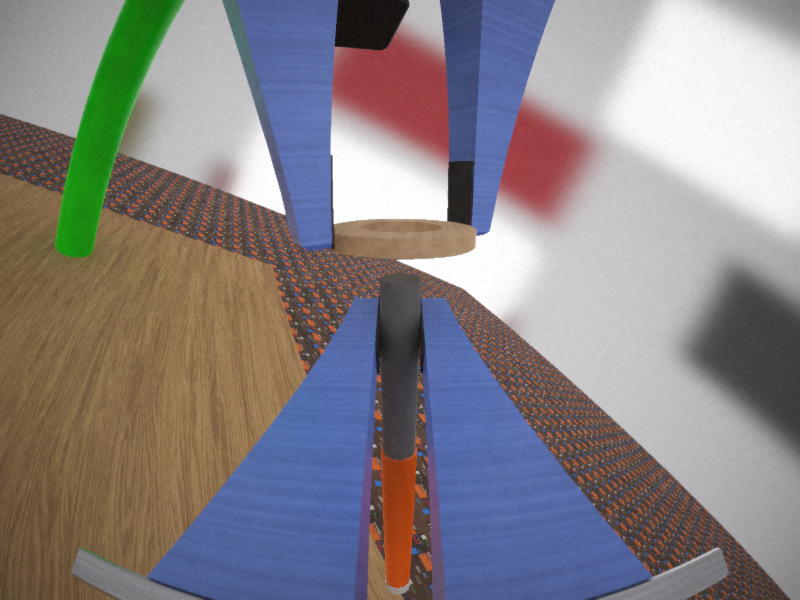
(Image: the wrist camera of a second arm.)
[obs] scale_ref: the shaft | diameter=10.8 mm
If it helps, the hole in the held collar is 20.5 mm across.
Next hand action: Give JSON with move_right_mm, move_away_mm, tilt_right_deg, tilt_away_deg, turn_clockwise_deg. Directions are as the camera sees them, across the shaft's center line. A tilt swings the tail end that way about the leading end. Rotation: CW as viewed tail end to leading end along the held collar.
{"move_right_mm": 0.0, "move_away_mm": 0.0, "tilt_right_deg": 0, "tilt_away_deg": 0, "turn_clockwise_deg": 0}
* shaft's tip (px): (400, 278)
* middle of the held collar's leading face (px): (400, 243)
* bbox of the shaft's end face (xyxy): [379, 273, 421, 284]
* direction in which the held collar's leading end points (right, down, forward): [-0.01, 0.94, 0.33]
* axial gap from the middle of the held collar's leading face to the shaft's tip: 9.2 mm
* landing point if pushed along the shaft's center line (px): (400, 278)
